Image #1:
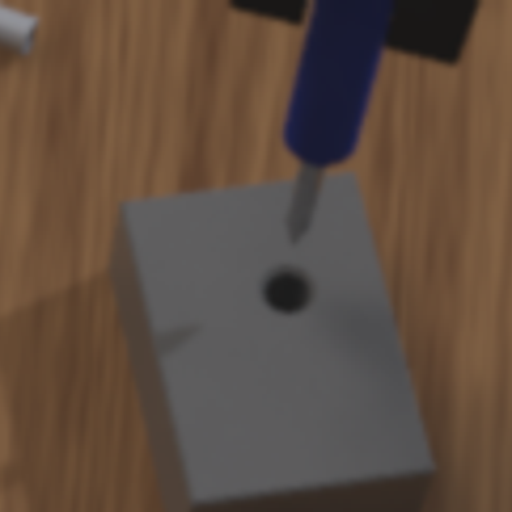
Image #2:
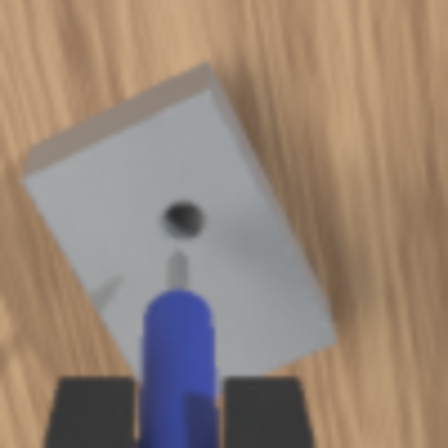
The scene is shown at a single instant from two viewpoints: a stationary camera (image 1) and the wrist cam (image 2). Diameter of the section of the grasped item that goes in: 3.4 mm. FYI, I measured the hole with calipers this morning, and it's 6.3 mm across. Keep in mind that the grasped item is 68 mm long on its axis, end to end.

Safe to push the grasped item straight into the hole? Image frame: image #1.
Yes. It's lined up and straight, so push it straight in.
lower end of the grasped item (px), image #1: [293, 243]
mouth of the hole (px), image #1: [288, 290]
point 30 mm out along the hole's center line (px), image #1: [322, 154]
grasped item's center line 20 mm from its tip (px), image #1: [316, 152]
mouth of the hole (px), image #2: [183, 223]
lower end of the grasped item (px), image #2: [177, 250]
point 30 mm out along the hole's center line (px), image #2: [183, 307]
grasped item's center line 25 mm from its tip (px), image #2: [178, 326]
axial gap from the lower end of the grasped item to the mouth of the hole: 10 mm
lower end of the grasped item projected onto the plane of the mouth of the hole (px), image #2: [177, 223]
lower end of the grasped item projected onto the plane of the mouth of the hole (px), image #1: [282, 288]
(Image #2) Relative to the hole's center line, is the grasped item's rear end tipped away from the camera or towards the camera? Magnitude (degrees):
1° away
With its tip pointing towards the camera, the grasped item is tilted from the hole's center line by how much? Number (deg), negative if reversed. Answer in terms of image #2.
1
